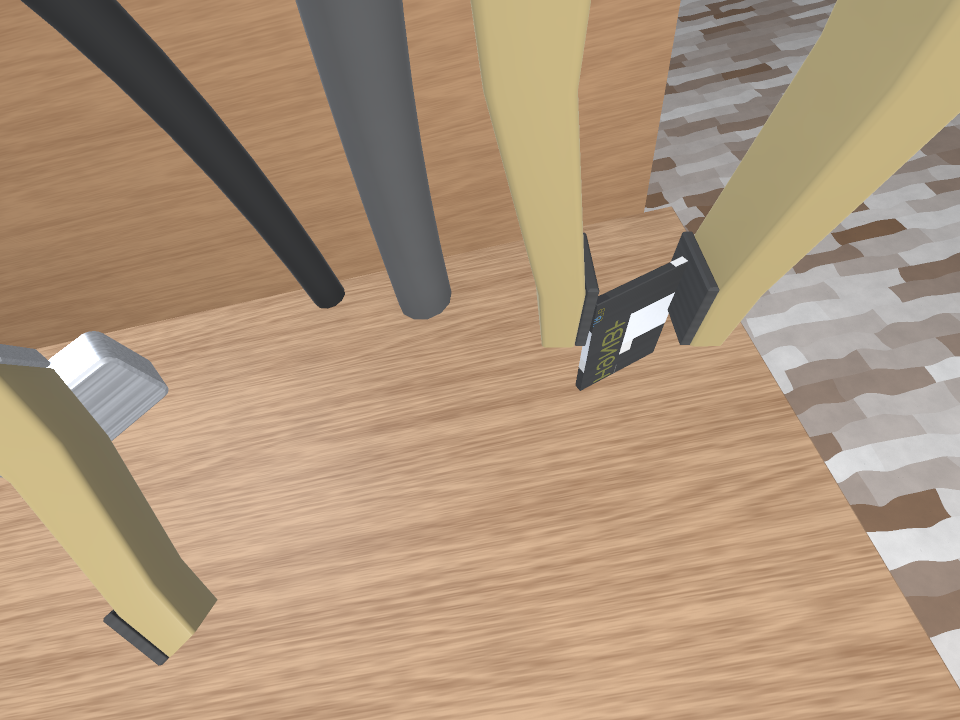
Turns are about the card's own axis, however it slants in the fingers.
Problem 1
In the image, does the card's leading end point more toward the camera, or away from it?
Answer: away
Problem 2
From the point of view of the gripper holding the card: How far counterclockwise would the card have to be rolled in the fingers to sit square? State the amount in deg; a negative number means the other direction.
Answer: -29
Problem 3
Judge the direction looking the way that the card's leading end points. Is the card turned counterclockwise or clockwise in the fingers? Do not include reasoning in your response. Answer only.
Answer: counterclockwise
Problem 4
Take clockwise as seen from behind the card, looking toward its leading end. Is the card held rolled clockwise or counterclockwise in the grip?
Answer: counterclockwise
